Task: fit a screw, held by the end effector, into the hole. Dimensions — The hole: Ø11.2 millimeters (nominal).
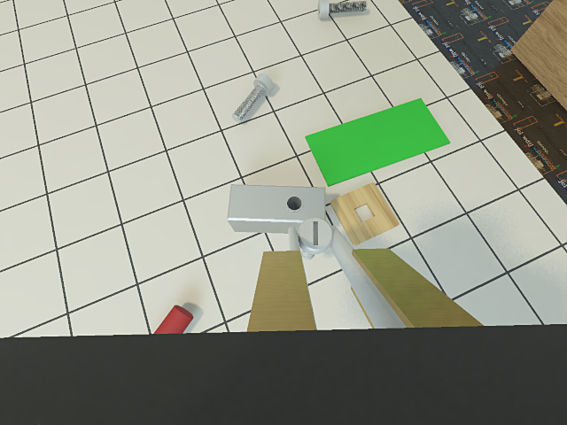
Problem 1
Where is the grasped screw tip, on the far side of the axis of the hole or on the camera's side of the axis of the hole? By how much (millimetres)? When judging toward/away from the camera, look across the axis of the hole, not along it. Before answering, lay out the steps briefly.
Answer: Lower end at (307, 253), hole at (294, 203)
Gap along the axis ≈ 1.4 mm
Pushed straight in, it lands at (307, 253)
Its miss has a component of 47.0 px towards the camera
Scale that way ≈ 1.29 px/mm
Offset = 47.0 / 1.29 = 36.4 mm
Answer: camera's side, 36.4 mm

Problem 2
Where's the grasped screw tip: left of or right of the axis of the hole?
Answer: right

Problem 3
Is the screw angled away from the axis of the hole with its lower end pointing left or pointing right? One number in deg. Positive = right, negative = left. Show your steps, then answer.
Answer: Lower end at (307, 253)
50 mm back along its center line: (314, 235)
If it were straight, that would be at (314, 235)
The difference has a component of 0.1 px right
At about 1.86 px/mm, that's 0.1 / 1.86 = 0.1 mm
Its upper end leans asin(0.1 / 50) = 0° that way
Answer: 0

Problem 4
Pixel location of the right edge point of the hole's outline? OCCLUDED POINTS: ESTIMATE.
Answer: (301, 204)

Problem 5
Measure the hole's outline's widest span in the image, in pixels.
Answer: 15 px

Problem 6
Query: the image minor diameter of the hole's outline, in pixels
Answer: 14 px

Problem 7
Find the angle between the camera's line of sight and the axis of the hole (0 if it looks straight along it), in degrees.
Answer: 22°

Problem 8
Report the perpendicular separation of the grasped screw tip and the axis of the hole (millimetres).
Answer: 39.8 mm

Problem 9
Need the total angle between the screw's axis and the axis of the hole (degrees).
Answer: 0°
